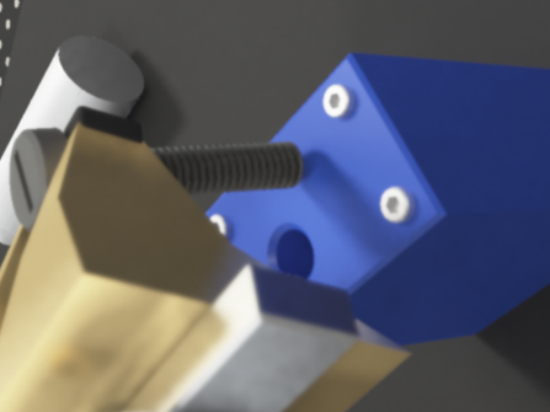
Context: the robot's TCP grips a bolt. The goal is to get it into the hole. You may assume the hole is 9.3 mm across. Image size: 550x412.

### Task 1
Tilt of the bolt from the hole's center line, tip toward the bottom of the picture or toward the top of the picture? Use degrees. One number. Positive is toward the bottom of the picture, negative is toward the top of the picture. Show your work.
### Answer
Tip at [290, 164]
30 mm back along its center line: [124, 174]
If it were straight, that would be at [139, 165]
The difference has a component of 7.6 px toward the bottom of the picture
At about 6.68 px/mm, that's 7.6 / 6.68 = 1.1 mm
Its tail end leans asin(1.1 / 30) = 2° that way, so its tip points toward the top of the picture
So: -2

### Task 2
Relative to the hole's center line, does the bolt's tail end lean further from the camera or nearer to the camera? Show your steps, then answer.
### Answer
If it were straight, the bolt would be seen about 47° from end-on
It's seen about 56° from end-on
Its tail end leans 56 - 47 = 9° further from the camera, so its tip points nearer to the camera
So: further

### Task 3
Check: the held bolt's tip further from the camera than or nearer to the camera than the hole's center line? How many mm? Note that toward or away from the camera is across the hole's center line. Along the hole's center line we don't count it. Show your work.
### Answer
Tip at [290, 164], hole at [290, 256]
Gap along the axis ≈ 3.1 mm
Pushed straight in, it lands at [304, 164]
Its miss has a component of 18.9 px nearer to the camera
Scale that way ≈ 4.2 px/mm
Offset = 18.9 / 4.2 = 4.5 mm
So: nearer, 4.5 mm

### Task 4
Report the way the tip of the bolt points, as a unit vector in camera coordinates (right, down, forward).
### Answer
[0.92, -0.05, 0.40]

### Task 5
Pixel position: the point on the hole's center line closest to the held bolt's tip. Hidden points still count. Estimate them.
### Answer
[276, 257]

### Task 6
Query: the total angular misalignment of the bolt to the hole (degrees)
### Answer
10°
